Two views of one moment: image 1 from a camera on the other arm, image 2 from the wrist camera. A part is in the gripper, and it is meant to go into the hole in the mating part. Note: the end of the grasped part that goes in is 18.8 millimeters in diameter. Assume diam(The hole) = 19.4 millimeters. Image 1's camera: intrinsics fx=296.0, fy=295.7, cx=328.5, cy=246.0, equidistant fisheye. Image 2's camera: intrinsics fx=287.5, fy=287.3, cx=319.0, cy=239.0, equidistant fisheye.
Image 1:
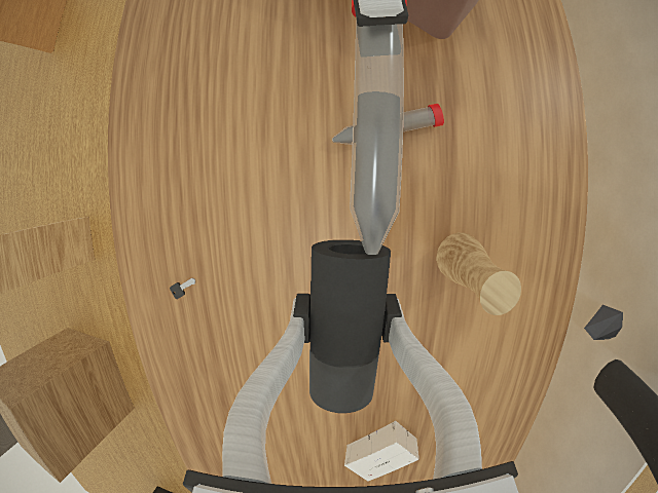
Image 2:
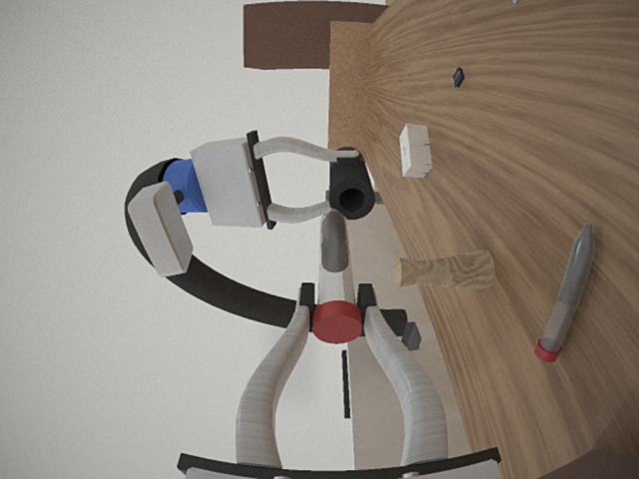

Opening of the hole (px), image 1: (351, 248)
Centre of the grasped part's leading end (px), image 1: (371, 253)
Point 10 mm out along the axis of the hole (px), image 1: (352, 225)
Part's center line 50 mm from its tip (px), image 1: (378, 122)
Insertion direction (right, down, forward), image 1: [-0.04, 0.97, 0.23]
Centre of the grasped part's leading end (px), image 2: (333, 211)
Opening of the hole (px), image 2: (352, 200)
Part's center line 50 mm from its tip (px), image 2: (334, 252)
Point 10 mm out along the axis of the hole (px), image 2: (353, 206)
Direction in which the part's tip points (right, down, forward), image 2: [0.02, -0.58, 0.82]
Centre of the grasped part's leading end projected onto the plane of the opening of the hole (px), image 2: (333, 209)
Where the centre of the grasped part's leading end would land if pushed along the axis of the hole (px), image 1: (371, 258)
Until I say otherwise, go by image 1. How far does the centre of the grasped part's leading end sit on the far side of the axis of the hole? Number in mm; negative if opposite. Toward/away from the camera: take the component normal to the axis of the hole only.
-14.1
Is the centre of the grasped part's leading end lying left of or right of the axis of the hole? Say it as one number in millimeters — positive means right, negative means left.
+8.4
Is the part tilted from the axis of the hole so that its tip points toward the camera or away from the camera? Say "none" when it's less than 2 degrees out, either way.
none
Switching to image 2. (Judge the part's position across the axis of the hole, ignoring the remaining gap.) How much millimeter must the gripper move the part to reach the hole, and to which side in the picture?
14.8 mm to the right
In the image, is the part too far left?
Yes
